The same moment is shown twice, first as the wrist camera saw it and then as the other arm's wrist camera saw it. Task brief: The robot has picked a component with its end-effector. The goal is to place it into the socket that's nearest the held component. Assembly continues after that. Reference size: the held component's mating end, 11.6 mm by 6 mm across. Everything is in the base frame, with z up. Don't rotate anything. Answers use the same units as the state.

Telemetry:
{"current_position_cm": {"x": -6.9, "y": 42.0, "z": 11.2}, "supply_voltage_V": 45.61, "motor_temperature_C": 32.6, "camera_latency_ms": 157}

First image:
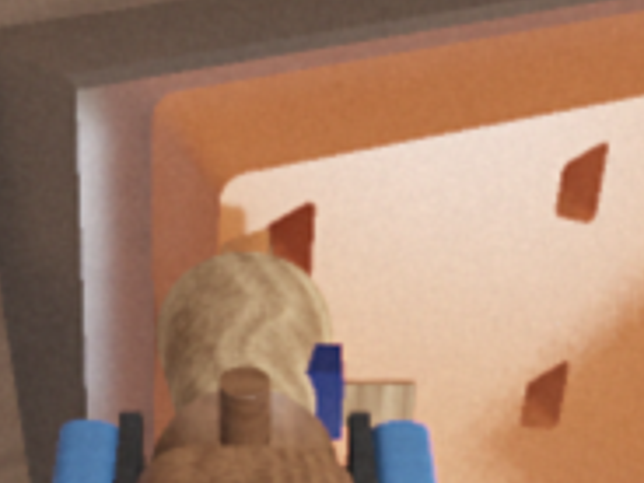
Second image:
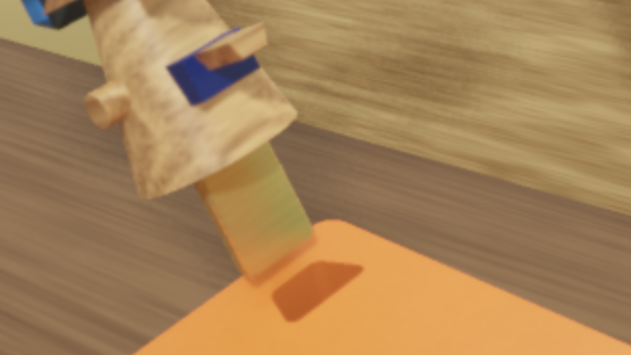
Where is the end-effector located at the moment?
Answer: {"x": -6.9, "y": 42.0, "z": 11.2}
